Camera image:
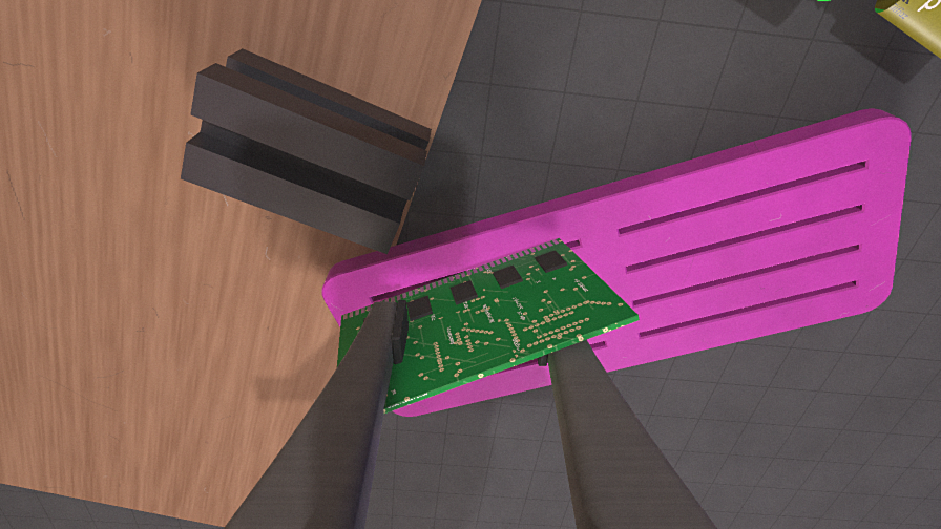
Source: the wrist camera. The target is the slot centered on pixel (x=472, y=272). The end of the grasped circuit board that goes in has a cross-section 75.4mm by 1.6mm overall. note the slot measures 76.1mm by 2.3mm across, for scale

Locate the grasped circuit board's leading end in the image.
[452, 278]
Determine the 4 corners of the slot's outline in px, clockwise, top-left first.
[372, 297], [576, 241], [577, 246], [375, 302]
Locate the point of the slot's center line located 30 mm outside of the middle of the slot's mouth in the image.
[472, 328]
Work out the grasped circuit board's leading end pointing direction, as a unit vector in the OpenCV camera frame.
[-0.18, -0.37, 0.91]
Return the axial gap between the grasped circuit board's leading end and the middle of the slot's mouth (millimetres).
10 mm
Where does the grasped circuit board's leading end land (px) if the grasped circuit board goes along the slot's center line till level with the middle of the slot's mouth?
[453, 262]
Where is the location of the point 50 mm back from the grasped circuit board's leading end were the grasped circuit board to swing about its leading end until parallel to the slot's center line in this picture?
[446, 391]
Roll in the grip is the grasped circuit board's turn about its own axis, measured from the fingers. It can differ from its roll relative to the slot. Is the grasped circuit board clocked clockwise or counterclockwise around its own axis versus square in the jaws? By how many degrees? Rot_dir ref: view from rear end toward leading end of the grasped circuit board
counterclockwise, 17°
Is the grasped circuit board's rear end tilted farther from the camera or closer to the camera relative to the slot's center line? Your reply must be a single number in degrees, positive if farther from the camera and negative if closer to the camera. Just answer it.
-11
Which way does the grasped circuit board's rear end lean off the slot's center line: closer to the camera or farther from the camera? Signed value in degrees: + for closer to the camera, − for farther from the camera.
11
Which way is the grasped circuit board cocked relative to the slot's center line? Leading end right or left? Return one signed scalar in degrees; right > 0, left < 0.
-10
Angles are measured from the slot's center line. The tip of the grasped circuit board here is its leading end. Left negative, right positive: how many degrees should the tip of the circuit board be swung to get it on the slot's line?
10°
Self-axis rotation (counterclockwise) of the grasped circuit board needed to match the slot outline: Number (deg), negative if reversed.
2
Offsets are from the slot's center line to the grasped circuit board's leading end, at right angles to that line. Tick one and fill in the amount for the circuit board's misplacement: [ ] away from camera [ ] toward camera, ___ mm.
Toward camera, 4 mm
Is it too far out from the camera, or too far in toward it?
Too far in toward the camera, 4 mm.
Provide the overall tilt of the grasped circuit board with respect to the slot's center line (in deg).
15°
